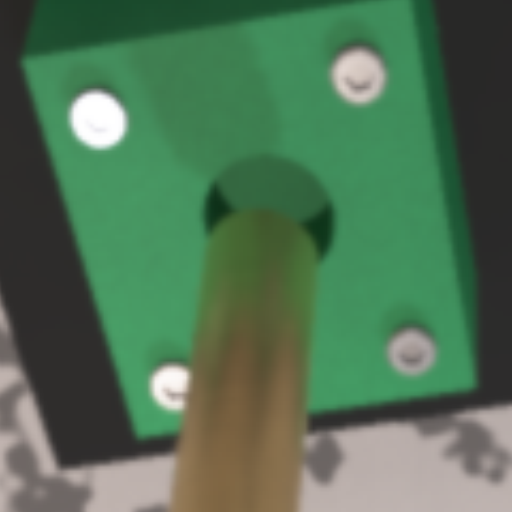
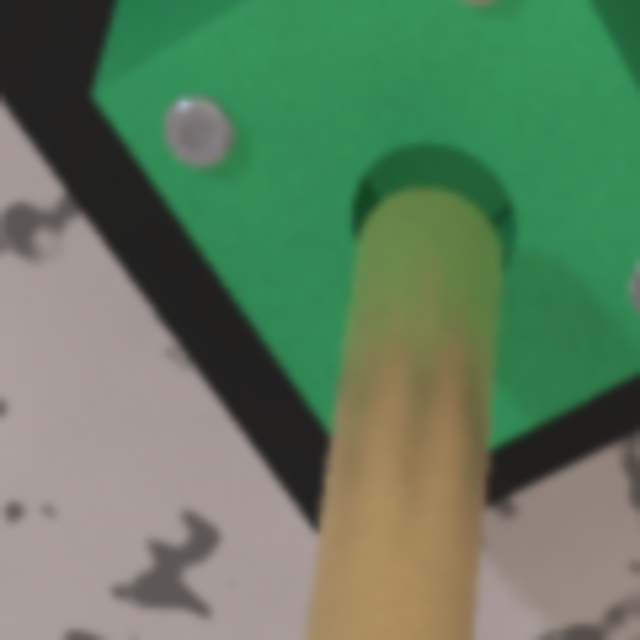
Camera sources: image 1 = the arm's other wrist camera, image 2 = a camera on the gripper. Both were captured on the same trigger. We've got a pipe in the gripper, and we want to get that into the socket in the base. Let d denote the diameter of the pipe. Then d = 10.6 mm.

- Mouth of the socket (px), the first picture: [269, 220]
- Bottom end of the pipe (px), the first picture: [261, 264]
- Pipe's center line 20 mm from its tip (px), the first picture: [248, 384]
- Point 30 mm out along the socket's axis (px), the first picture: [250, 399]
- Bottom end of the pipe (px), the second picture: [430, 259]
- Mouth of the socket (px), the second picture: [434, 225]
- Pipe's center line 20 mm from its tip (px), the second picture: [414, 410]
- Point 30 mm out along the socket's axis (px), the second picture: [409, 449]
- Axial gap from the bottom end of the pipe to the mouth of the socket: 6.5 mm
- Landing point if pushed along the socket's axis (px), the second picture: [435, 214]
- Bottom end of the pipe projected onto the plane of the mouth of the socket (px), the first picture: [265, 228]
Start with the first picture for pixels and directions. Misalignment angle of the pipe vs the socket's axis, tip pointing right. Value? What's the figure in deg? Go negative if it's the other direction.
0
